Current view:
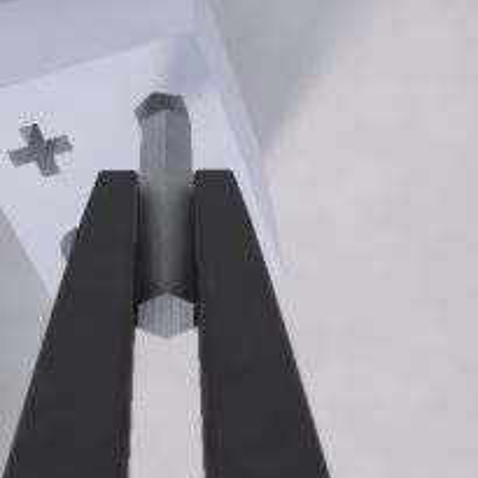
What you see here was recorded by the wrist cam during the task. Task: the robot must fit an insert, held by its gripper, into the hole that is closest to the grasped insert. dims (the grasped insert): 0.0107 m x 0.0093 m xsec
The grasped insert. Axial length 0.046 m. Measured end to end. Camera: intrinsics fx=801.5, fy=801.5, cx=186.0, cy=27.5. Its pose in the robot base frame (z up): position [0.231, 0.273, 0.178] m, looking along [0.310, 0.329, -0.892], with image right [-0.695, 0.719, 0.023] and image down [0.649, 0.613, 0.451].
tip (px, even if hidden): x=166, y=130
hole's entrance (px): x=162, y=115
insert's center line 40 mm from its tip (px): x=166, y=282
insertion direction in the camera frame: [-0.02, -0.45, 0.89]
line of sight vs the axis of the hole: 33°
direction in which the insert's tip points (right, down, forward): [-0.02, -0.45, 0.89]
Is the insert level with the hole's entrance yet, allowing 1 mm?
no
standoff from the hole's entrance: 5 mm
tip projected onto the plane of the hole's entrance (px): x=166, y=116
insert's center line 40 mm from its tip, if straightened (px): x=166, y=282
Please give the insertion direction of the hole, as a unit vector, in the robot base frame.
[0.00, 0.00, -1.00]
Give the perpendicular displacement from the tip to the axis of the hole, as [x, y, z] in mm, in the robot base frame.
[0.3, -0.8, 0.0]
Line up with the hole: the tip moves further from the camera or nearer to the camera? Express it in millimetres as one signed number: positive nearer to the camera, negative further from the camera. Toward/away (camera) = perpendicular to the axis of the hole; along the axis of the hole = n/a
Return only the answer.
0
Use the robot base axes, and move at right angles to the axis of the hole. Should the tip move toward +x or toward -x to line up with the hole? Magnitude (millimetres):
0 mm
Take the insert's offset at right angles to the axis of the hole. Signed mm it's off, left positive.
-1 mm
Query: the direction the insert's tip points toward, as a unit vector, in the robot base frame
[0.00, 0.00, -1.00]
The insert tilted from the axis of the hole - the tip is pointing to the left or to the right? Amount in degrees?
0°
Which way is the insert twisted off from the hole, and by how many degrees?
Clockwise, 19°
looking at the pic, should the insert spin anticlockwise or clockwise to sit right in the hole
anticlockwise
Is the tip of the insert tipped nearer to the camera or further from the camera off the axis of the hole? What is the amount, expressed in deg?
0°
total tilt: 0°
